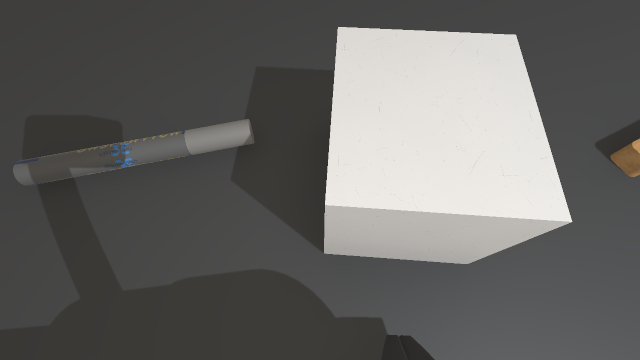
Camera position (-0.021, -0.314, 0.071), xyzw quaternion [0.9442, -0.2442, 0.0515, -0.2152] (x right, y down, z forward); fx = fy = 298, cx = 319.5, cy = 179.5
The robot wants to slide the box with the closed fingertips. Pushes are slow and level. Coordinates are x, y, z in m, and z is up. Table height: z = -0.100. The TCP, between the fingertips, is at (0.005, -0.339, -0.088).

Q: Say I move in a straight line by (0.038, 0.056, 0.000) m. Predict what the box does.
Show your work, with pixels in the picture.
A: The push goes from (397, 345) to (395, 208).
In the picture, it goes mostly up.
The center of mass is at (408, 156). Projected to the push's height, it's at (396, 179).
The push's line passes through the center of mass.
Pushing up, through the center of mass, slides it with almost no turn.
Answer: It slides along with almost no turn.
